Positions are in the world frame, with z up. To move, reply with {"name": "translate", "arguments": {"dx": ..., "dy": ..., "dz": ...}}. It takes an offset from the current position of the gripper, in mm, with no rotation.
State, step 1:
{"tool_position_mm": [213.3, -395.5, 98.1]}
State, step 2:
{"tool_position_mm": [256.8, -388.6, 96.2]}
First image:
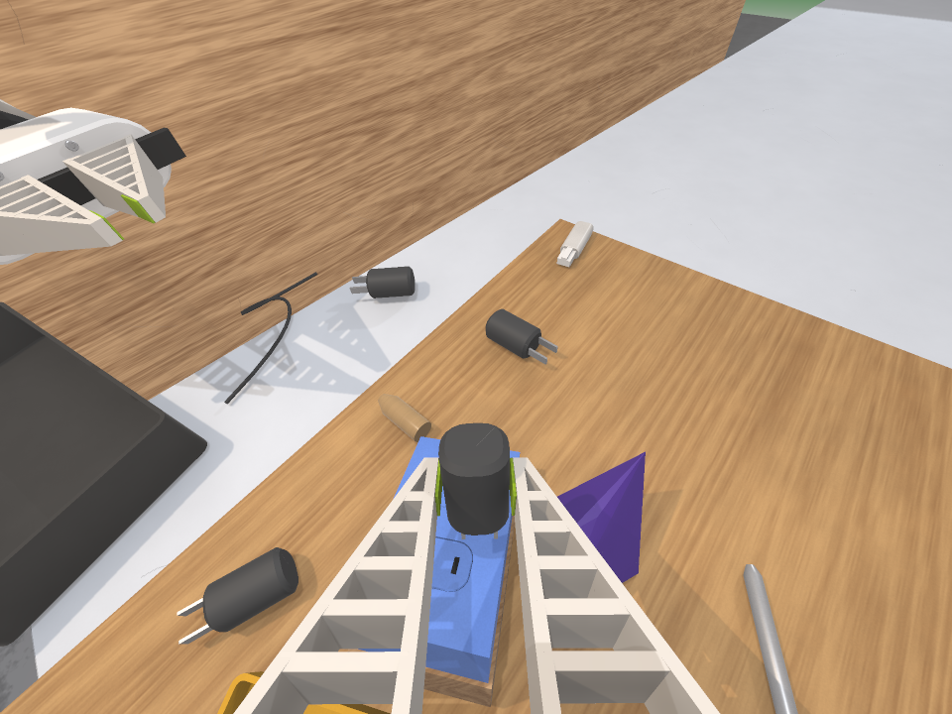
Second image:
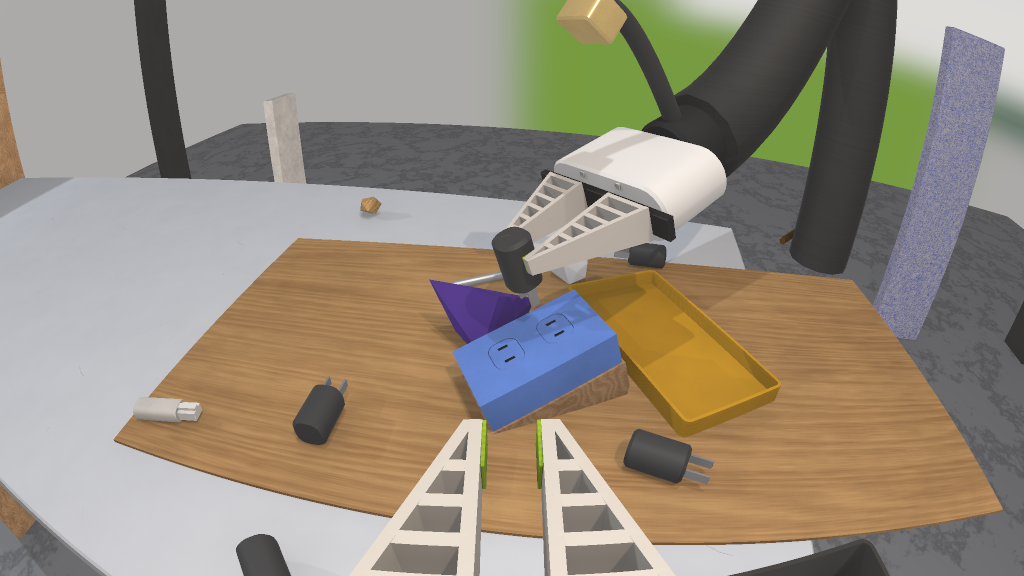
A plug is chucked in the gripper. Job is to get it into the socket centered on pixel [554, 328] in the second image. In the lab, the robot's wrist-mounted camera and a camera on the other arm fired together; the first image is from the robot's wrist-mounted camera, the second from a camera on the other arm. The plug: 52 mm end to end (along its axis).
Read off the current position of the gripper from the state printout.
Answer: [256.8, -388.6, 96.2]
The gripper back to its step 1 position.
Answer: {"name": "translate", "arguments": {"dx": -43.5, "dy": -6.9, "dz": 1.9}}
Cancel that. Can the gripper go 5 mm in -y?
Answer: {"name": "translate", "arguments": {"dx": 0.0, "dy": -5.0, "dz": 0.0}}
